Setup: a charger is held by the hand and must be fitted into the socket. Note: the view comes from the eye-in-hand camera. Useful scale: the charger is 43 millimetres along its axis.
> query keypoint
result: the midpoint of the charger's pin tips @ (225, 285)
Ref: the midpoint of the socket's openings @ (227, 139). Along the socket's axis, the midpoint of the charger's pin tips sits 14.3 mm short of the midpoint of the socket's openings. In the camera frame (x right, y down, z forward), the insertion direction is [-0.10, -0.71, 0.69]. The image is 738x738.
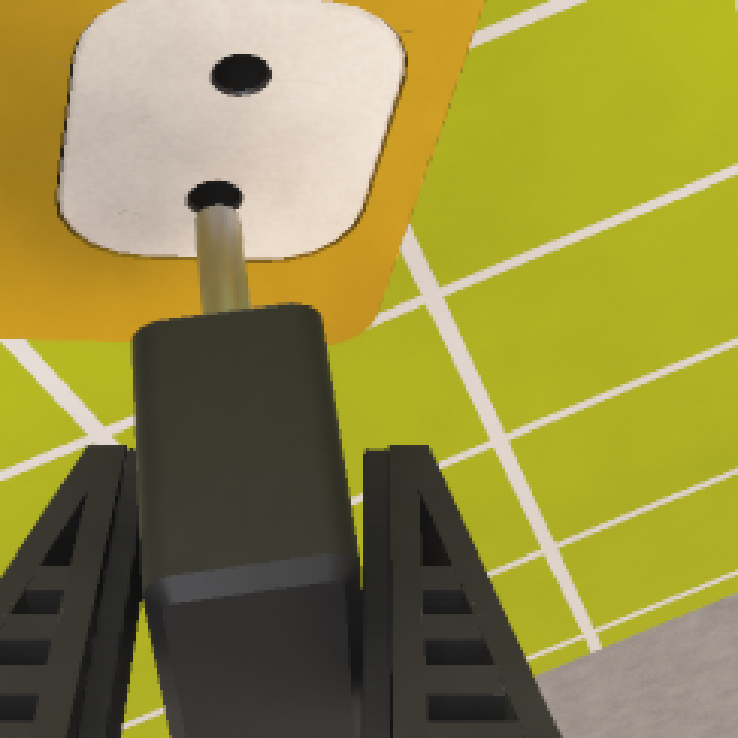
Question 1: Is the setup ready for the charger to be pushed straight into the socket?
No. Swing the charger's rear end 2° left and 6° farther from the camera, pivoting on its tip. Twist it 12° clockwise, as seen from its rear end. Shift the charger 0.0010 m right and 0.0049 m closer to the camera. Then push it straight in.
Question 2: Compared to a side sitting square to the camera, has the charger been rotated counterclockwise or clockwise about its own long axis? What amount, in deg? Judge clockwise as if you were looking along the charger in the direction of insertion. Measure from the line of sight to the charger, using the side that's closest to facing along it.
counterclockwise, 1°
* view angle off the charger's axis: 48°
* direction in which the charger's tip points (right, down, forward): [-0.14, -0.63, 0.76]
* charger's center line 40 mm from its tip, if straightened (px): (247, 694)
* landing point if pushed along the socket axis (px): (218, 171)
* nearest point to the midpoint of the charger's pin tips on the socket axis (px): (234, 254)
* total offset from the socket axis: 0.0050 m
